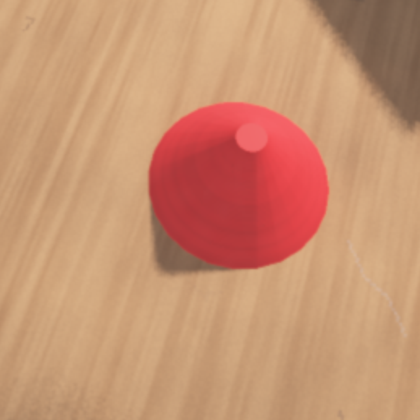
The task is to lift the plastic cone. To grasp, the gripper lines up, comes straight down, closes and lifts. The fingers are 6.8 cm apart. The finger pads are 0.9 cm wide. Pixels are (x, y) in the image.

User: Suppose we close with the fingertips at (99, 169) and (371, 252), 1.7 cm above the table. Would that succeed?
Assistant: No
